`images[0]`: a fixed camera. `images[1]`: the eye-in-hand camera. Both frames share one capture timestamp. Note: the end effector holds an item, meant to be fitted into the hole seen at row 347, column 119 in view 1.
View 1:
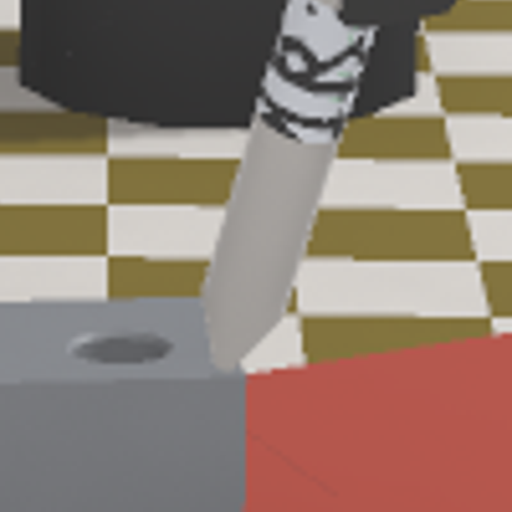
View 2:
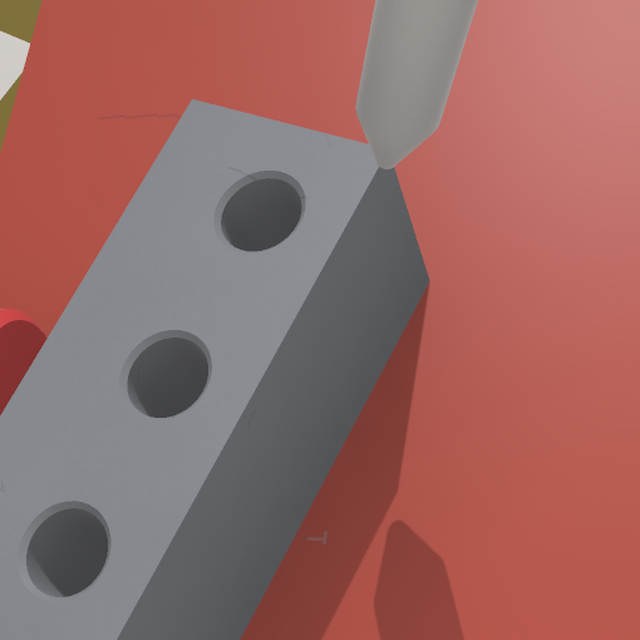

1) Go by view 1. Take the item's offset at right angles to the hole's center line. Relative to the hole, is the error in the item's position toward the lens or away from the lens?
Toward the lens
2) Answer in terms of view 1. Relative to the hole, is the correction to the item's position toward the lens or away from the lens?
Away from the lens
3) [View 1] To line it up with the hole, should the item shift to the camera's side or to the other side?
the other side
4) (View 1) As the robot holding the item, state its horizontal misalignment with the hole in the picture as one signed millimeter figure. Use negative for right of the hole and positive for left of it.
-14.0 mm
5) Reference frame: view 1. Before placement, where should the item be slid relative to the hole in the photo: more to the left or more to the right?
It should be slid more to the left.
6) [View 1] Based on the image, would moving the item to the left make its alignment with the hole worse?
No
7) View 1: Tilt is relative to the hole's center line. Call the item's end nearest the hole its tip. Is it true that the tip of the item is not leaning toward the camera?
Yes
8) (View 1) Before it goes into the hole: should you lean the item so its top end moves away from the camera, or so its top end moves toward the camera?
away
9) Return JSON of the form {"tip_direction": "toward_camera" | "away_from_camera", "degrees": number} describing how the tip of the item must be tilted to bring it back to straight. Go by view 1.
{"tip_direction": "toward_camera", "degrees": 16}
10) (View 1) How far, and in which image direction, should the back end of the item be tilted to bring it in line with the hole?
13° to the left
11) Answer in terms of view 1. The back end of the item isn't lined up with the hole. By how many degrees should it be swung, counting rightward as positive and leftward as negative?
-13°
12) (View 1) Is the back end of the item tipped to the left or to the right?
right
